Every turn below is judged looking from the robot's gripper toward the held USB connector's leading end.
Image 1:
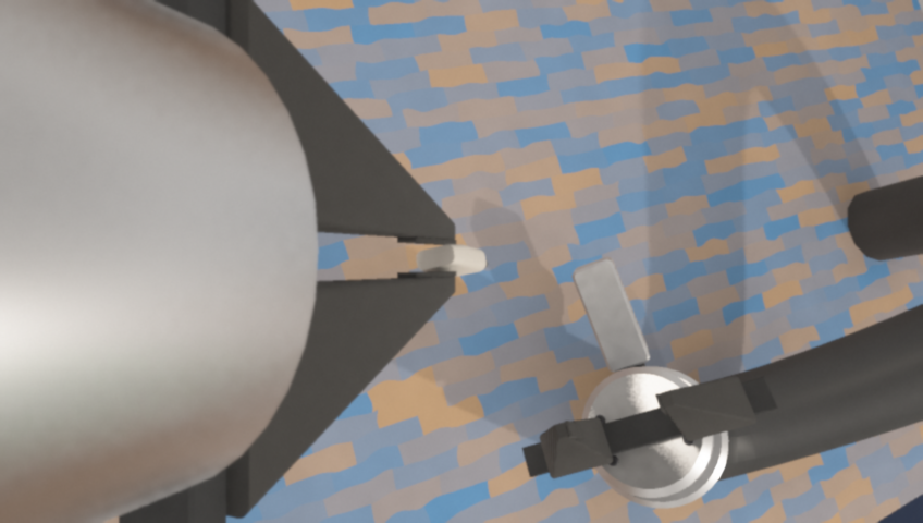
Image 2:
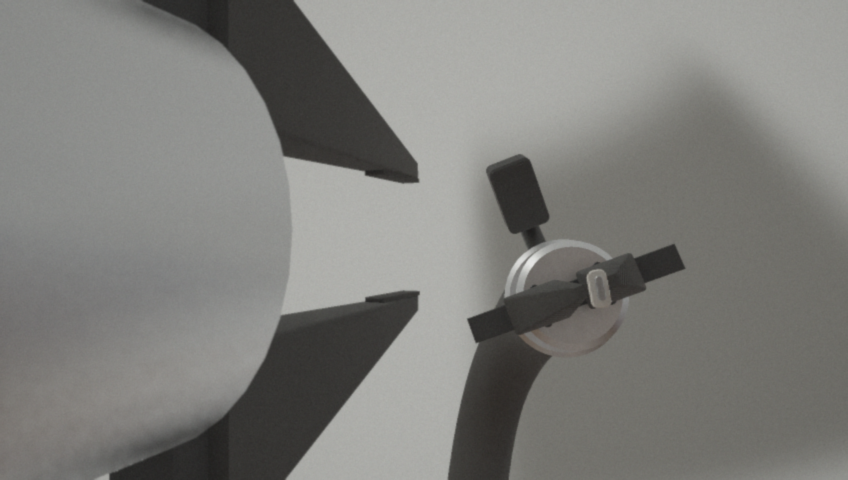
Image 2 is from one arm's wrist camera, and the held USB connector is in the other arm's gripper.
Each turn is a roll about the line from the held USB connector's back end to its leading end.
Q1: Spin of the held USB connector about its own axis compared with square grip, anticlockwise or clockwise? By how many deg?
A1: anticlockwise, 11 degrees
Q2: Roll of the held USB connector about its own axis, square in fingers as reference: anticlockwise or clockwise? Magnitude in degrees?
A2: anticlockwise, 11 degrees
